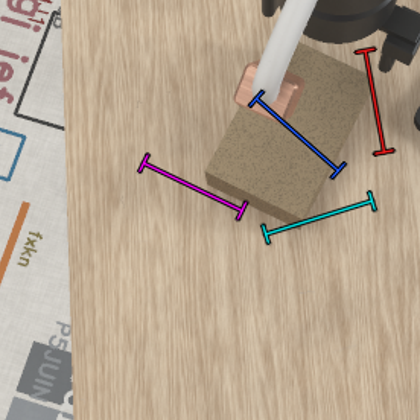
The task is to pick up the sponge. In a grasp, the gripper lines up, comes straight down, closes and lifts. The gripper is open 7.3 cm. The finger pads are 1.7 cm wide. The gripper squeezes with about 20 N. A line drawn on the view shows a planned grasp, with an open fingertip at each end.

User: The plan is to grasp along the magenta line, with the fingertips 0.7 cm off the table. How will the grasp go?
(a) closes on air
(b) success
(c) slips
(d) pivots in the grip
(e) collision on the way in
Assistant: e
